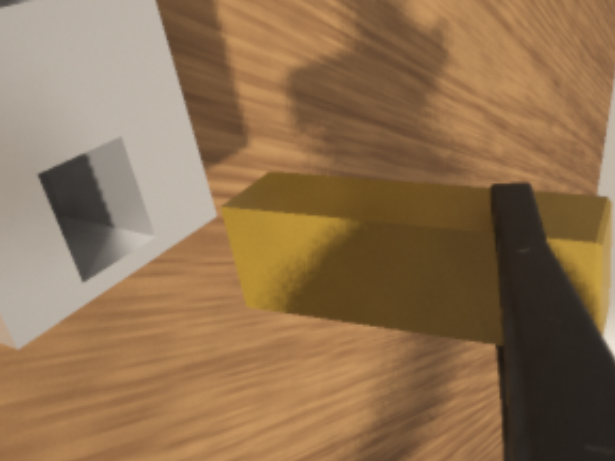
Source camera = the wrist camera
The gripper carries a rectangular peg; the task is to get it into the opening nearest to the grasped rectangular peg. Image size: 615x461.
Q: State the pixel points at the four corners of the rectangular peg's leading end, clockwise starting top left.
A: [220, 208], [264, 176], [283, 262], [244, 300]
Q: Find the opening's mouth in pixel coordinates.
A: [102, 208]
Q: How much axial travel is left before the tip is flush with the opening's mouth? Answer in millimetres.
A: 45.9 mm
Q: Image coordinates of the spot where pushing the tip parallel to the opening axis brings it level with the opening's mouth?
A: [131, 211]
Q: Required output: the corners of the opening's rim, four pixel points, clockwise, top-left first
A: [37, 174], [121, 136], [155, 236], [82, 283]
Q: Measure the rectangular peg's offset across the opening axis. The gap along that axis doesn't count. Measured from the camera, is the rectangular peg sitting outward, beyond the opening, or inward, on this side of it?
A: Outward
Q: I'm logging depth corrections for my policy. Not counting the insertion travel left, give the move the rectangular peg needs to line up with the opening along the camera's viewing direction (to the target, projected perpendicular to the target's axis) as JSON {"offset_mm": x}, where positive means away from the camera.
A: {"offset_mm": -9.3}
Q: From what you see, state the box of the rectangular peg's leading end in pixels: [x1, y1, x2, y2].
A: [220, 176, 283, 300]
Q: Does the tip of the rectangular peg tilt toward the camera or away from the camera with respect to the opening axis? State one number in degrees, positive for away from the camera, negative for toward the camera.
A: -5
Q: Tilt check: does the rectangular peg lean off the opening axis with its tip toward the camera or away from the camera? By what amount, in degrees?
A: 5° toward
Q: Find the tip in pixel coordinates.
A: [254, 237]
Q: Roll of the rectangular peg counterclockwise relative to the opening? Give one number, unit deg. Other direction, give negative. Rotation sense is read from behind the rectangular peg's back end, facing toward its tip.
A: -2
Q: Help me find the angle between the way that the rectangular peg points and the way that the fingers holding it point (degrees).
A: 71
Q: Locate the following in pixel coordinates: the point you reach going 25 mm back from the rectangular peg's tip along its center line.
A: [339, 247]
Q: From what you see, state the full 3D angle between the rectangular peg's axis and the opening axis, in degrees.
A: 7
